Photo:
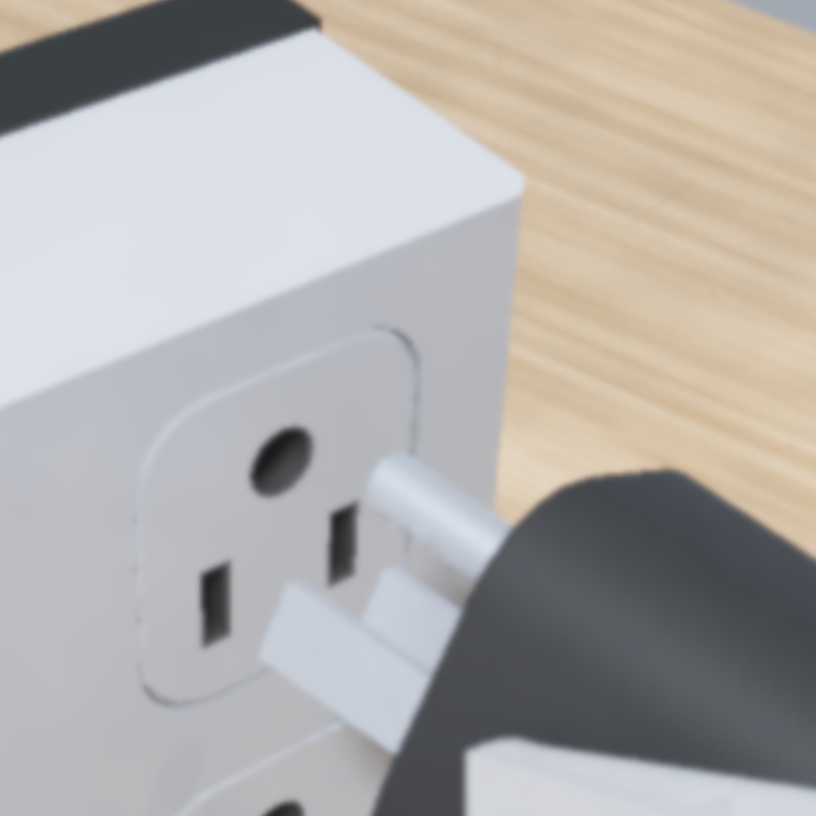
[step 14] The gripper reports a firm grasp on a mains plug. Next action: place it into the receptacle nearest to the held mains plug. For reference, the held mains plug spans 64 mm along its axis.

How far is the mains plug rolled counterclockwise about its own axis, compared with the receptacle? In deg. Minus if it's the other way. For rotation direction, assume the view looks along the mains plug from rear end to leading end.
-27

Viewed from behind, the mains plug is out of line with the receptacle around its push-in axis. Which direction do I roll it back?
Counterclockwise

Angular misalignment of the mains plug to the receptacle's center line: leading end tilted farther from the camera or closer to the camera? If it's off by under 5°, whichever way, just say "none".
closer

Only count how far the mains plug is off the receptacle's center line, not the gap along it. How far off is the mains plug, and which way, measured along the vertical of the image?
1.9 mm toward the top

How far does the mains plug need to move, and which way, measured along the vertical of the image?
1.9 mm toward the bottom

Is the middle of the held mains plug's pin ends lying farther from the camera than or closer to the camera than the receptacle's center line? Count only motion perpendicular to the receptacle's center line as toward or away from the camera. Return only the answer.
closer
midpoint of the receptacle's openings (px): (281, 523)
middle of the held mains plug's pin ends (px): (351, 547)
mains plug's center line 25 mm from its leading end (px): (615, 729)
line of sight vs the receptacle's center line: 53°
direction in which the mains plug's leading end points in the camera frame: [-0.78, -0.56, 0.27]
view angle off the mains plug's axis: 64°
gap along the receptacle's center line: 12.3 mm
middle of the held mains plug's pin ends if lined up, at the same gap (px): (382, 606)
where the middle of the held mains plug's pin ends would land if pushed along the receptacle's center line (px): (247, 462)
